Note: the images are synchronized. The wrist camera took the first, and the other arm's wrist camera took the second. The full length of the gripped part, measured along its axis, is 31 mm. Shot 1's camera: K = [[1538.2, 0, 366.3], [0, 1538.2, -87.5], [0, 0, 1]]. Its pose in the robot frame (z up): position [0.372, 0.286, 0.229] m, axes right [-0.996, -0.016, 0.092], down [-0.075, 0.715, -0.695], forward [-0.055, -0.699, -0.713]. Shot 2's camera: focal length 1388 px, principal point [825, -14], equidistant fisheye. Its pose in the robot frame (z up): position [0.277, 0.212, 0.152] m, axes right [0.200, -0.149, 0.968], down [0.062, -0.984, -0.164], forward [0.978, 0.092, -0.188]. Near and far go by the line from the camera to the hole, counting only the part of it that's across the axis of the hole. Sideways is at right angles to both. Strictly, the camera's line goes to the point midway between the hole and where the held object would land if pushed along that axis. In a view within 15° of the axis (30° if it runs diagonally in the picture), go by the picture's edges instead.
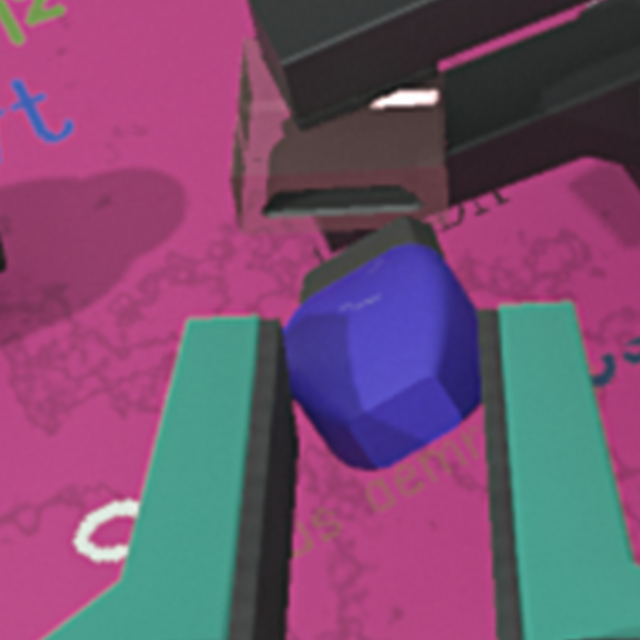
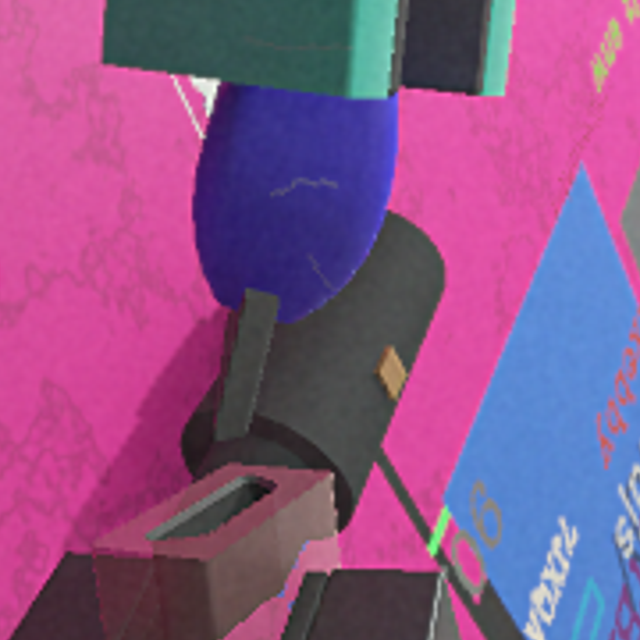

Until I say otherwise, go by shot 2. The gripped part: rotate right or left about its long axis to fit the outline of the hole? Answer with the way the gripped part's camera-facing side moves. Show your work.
Across its tip, its midline runs from [217, 385] to [249, 392]
Matched to the hole, that would run from [219, 382] to [247, 395]
So it's rolled about 24° right
Answer: Left
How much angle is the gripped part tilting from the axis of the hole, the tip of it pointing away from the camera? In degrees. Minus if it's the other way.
20
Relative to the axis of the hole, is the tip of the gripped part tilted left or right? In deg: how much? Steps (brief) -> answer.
Tip at [233, 389]
20 mm back along its center line: [296, 144]
If it were straight, that would be at [219, 117]
The difference has a component of 73.0 px right
At about 13.8 px/mm, that's 73.0 / 13.8 = 5.3 mm
Its rear end leans asin(5.3 / 20) = 15° that way, so its tip points left
Answer: Left, 15 degrees
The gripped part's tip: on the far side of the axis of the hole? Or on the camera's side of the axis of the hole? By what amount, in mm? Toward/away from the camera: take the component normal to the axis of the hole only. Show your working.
Shot 2: tip at [233, 389], hole at [219, 506]
Shot 1: tip at [359, 252], hole at [340, 201]
Let g be the gap along the axis, d the offset away from shot 2's camera, and s the offset to the right in shot 2
s ≈ 1.9 mm
In shot 2 it looks 8.6 mm out along the axis: 0.96 g + 0.28 d = 8.6
In shot 1 it looks 2.1 mm across the axis (right is positive): -0.84 d - 0.55 s = 2.1
Solving: g = 10.1 mm, d = -3.7 mm
Answer: Camera's side, 3.7 mm
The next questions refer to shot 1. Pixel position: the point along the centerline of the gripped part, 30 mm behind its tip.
[403, 414]
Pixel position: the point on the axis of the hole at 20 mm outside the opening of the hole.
[337, 352]
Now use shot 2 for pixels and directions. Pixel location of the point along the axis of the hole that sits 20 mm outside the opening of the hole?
[199, 251]
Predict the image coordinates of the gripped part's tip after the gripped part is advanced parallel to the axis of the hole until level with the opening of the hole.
[245, 519]
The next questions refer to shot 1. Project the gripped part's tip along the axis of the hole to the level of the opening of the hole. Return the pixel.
[360, 179]
